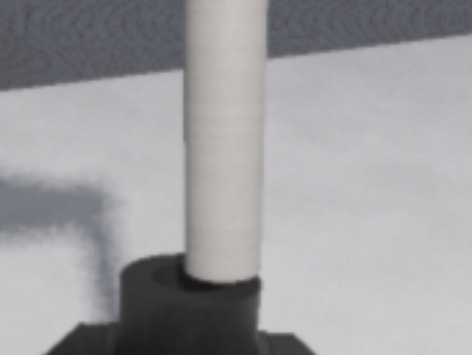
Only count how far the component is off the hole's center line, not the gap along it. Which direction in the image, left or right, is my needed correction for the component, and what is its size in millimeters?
Left, 4.5 mm

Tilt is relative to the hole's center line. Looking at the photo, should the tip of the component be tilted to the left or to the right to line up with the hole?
To the left.

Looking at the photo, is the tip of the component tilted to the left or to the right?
To the right.

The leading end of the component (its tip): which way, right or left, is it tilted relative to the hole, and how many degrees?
Right, 3.1°
